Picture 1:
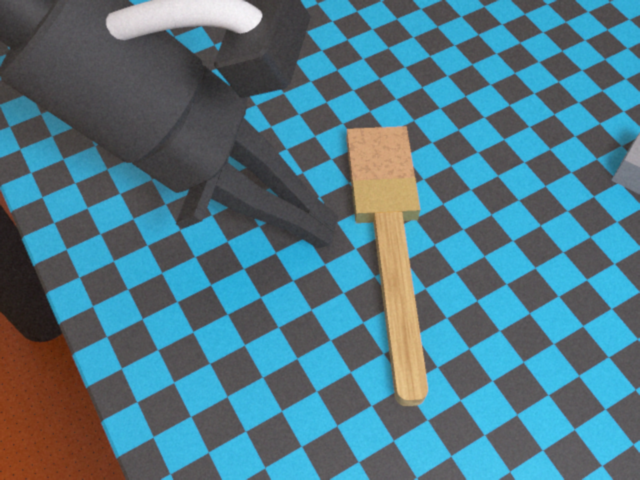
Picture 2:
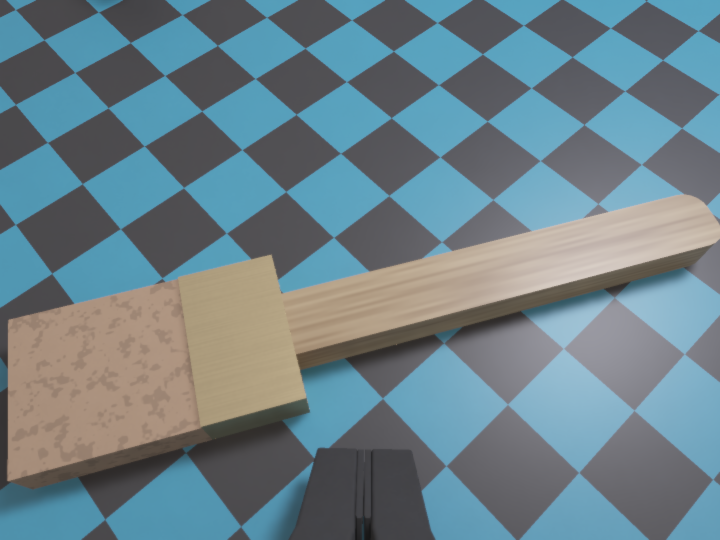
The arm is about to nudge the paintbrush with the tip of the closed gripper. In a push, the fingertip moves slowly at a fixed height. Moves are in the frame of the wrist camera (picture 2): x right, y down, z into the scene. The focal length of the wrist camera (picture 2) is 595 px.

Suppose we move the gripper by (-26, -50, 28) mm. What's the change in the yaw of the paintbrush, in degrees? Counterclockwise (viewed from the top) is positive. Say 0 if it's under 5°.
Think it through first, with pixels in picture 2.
The push goes from (364, 471) to (273, 266).
In picture 2, it goes mostly up.
The center of mass is at (319, 324).
The push's line passes left of the center of mass.
Pushing up, left of the center of mass, turns it clockwise.
Answer: -25
